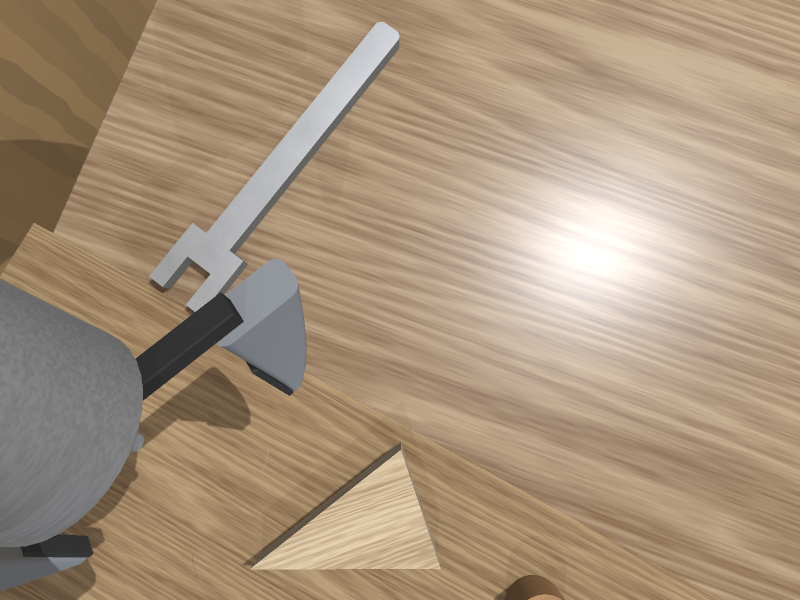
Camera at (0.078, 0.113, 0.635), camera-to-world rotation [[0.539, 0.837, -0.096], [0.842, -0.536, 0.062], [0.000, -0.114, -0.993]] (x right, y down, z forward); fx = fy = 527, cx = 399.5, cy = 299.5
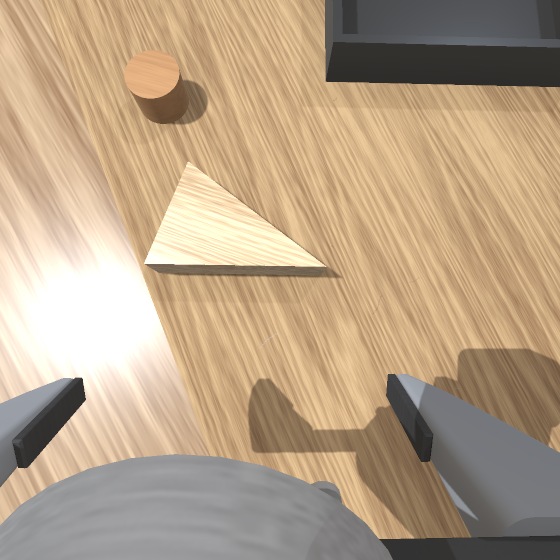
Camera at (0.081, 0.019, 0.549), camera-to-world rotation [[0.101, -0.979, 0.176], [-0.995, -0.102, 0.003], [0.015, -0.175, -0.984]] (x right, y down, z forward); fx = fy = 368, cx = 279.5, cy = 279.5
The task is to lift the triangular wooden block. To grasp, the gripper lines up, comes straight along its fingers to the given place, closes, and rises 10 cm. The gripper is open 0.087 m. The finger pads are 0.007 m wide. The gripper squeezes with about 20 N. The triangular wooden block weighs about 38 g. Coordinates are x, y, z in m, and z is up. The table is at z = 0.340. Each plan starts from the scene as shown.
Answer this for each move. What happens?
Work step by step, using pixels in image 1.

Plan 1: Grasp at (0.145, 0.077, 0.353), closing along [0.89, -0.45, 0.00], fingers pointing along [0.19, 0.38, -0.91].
Open fingertips: (404, 423) and (422, 597)
Their height above the table: 0.013 m
Way in: clear.
The fingers overlap it by 0.014 m from their tips.
Width at the pads: 0.057 m
Once gripped, the pads press on it head-on.
Weight: about 38 g
Center of mass: (365, 521)
The pads can hold that.
Answer: It's held firmly, and lifts cleanly.

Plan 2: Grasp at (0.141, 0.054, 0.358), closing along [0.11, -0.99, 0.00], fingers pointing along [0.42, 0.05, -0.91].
Open fingertips: (300, 587) and (435, 474)
Their height above the table: 0.018 m
Way in: clear.
The fingers overlap it by 0.008 m from their tips.
They meet a corner or a slope.
That's too steep for friction to hold.
Answer: It slips out of the fingers as they lift.
